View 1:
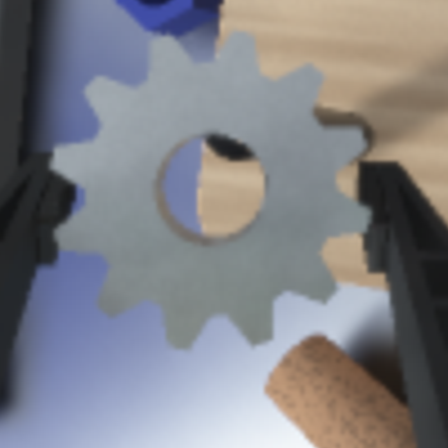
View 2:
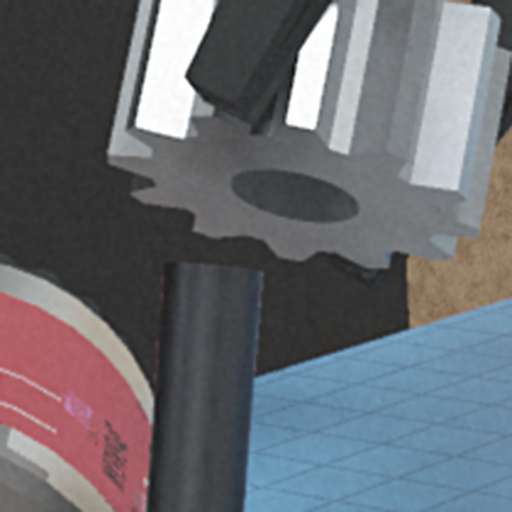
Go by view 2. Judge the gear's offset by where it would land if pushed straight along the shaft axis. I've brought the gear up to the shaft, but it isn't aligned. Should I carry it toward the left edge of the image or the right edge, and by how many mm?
The left edge, 7 mm
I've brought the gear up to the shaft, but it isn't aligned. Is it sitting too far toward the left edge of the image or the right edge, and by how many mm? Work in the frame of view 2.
The right edge, 7 mm
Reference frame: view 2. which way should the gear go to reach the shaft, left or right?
left
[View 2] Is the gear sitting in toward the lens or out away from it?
in
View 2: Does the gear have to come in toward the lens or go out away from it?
out
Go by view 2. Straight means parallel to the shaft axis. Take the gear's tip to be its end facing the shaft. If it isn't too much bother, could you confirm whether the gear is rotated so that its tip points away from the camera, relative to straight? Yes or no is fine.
No
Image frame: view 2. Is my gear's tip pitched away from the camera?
No.
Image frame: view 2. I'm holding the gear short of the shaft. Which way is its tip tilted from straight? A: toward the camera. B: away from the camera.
A
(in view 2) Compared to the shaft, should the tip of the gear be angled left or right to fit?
Right.
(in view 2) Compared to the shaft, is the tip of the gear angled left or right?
Left.
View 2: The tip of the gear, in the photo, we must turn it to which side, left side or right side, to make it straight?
right
